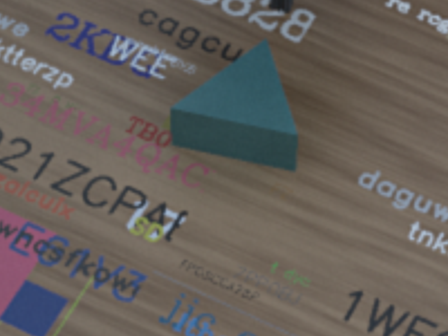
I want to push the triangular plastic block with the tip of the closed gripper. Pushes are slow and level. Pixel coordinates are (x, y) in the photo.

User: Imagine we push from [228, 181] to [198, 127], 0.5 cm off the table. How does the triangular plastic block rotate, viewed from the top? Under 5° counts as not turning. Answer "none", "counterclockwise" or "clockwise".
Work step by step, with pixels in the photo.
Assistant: In the photo, it goes mostly up.
The center of mass is at [244, 112]. Projected to the push's height, it's at [244, 124].
The push's line passes left of the center of mass.
Pushing up, left of the center of mass, turns it clockwise.
Answer: clockwise
